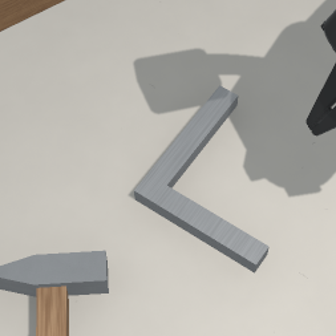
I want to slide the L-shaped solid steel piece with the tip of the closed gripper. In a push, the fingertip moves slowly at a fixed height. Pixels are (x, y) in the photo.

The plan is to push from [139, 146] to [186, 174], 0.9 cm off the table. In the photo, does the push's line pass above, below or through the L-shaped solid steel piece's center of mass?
Through it

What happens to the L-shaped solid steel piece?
It slides along with almost no turn.
